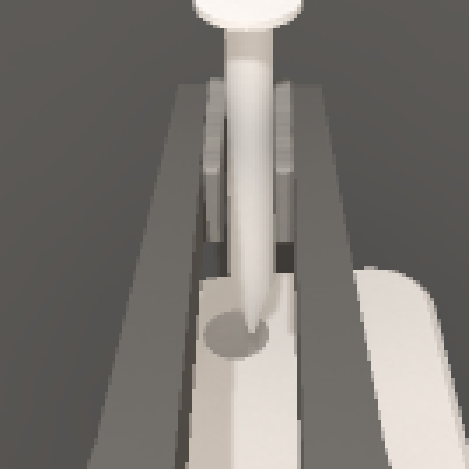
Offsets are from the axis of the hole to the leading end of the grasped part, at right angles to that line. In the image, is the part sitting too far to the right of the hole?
Yes
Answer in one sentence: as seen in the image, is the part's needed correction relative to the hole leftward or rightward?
Its needed correction is leftward.
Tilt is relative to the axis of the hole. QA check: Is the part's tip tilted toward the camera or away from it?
The tip is tilted 3° toward the camera.
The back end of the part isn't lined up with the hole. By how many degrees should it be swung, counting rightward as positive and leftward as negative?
-2°
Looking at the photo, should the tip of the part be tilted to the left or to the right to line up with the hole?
To the right.
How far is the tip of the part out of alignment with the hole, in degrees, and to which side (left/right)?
2 degrees, left
